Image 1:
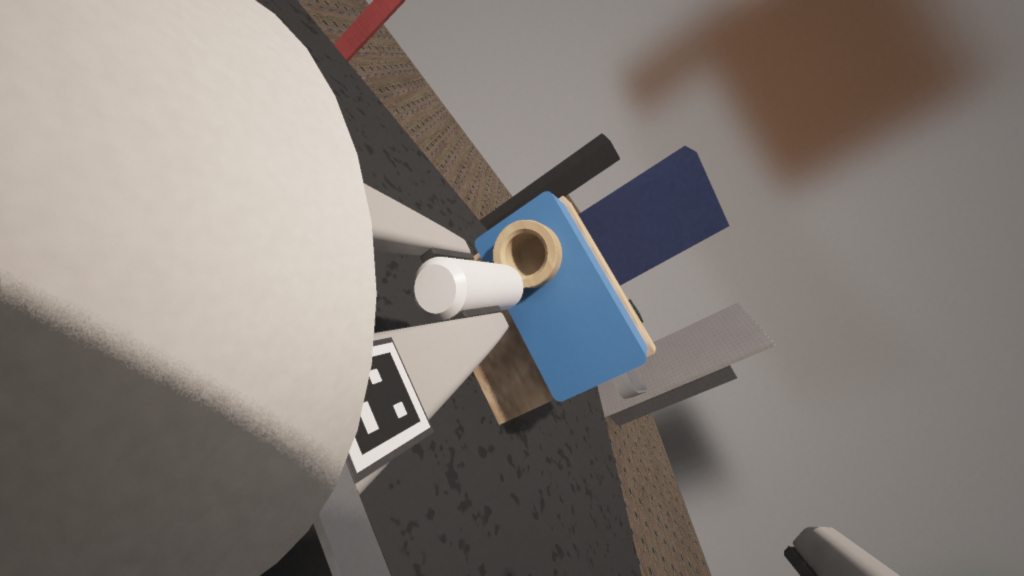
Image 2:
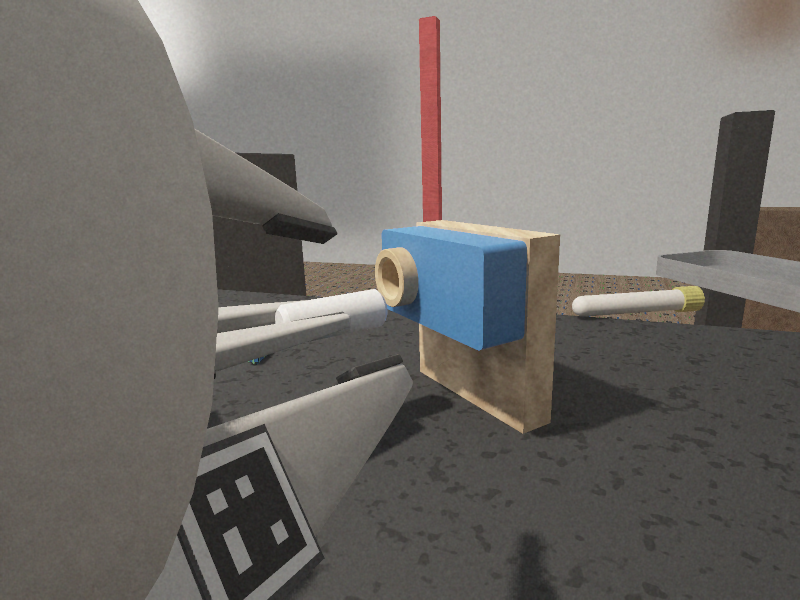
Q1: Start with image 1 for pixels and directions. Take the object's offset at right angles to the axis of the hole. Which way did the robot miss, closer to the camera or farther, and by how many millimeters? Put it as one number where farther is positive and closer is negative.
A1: +2.9 mm
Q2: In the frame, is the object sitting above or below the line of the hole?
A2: Below
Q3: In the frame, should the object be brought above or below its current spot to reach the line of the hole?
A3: Above
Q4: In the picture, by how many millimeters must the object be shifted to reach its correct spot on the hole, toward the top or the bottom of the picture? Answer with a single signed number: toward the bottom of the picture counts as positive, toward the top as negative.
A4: -13.4 mm
